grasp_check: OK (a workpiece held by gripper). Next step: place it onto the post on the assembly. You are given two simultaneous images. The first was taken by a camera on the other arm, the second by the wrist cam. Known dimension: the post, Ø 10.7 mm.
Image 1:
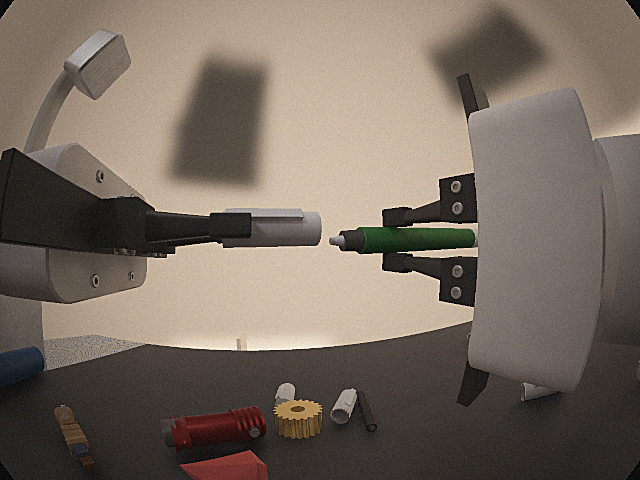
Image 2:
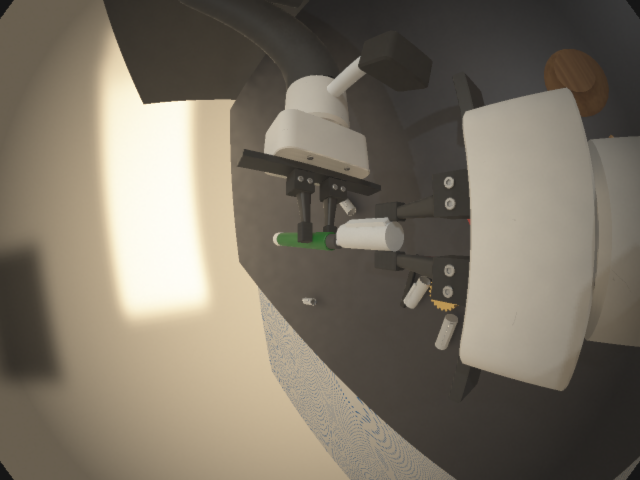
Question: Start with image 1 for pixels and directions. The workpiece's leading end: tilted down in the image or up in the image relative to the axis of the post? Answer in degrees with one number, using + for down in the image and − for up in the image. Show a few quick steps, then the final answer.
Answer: Leading end at (316, 228)
20 mm back along its center line: (269, 228)
If it were straight, that would be at (269, 228)
The difference has a component of 0.0 px down in the image
At about 2.46 px/mm, that's 0.0 / 2.46 = 0.0 mm
Its rear end leans asin(0.0 / 20) = 0° that way
Answer: 0
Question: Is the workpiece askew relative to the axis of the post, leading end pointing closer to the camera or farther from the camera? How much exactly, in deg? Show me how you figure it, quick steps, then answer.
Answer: If it were straight, the workpiece would be seen about 72° from end-on
It's seen about 72° from end-on
Its rear end leans 72 - 72 = 0°
Answer: 0 degrees
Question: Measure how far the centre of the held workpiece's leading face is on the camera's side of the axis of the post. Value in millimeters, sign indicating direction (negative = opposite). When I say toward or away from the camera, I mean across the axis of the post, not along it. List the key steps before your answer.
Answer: Image 1: leading end at (316, 228), post at (330, 241)
Image 2: leading end at (345, 235), post at (344, 242)
Let g be the gap along the axis, d the offset away from image 1's camera, and s the offset downward in image 1
s ≈ -5.6 mm
In image 1 it looks 5.9 mm out along the axis: 0.93 g + 0.37 d + 0.01 s = 5.9
In image 2 it looks -3.8 mm across the axis (down is positive): 1.0 d + 0.06 s = -3.8
Solving: g = 7.8 mm, d = -3.5 mm
Answer: +3.5
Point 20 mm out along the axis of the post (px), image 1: (286, 242)
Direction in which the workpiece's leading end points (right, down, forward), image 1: [0.94, -0.02, 0.33]
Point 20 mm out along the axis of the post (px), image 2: (365, 242)
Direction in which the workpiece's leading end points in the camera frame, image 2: [-0.53, -0.02, 0.85]
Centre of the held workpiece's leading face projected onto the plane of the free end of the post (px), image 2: (338, 235)
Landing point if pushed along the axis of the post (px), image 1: (333, 228)
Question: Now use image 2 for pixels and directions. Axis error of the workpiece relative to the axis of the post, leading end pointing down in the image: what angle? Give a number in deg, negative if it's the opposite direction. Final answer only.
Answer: 0
